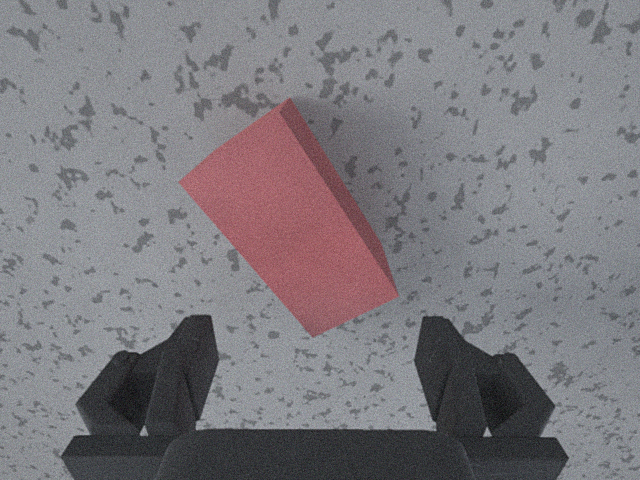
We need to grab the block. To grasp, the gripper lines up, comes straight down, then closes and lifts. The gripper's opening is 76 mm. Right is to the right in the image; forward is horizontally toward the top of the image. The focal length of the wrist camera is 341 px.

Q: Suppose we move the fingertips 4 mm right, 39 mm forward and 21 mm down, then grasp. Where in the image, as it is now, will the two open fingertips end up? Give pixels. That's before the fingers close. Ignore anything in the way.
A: (226, 221) and (427, 223)

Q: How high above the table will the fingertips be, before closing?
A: 11 mm

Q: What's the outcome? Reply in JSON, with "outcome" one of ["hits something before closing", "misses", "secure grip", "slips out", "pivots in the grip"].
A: {"outcome": "secure grip"}

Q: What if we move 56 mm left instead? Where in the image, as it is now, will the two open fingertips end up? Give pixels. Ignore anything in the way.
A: (65, 338) and (268, 339)

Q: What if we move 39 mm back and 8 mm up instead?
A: (224, 423) and (409, 424)

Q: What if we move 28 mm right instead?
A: (291, 338) and (492, 339)

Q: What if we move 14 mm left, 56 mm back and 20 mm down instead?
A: (215, 392) and (365, 392)
